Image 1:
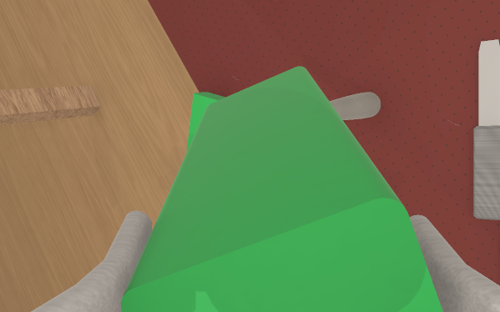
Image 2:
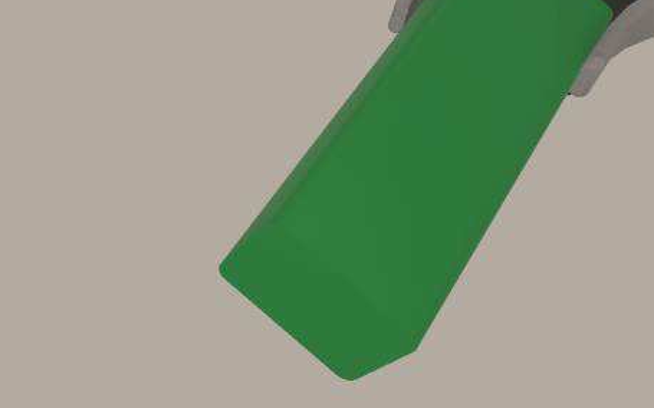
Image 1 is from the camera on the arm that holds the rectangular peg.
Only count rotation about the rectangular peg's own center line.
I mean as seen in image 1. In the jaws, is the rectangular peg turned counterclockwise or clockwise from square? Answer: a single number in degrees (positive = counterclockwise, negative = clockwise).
24.2
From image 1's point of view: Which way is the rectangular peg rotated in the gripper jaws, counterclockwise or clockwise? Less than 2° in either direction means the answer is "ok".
Counterclockwise
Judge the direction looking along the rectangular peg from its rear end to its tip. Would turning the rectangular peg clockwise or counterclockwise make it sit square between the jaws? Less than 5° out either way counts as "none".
Clockwise
